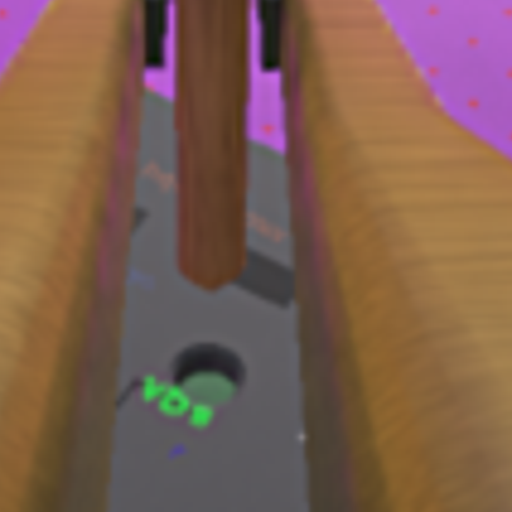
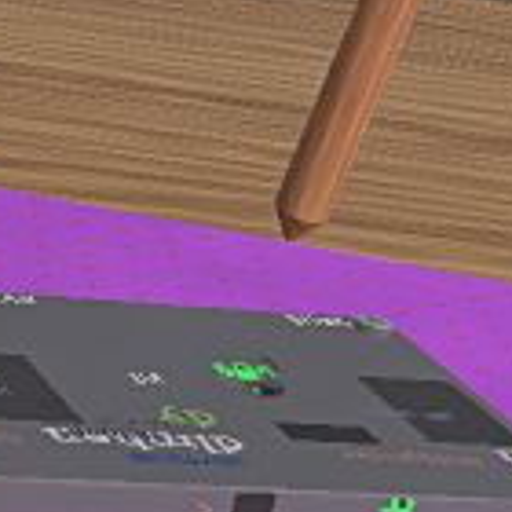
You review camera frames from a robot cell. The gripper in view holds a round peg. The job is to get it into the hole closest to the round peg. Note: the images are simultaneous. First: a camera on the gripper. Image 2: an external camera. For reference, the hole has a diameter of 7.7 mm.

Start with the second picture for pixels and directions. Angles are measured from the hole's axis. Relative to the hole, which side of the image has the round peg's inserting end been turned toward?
Left
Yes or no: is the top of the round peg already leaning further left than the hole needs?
no
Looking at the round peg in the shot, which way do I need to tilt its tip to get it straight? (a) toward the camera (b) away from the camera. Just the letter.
a
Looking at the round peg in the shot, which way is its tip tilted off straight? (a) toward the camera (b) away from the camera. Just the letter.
b
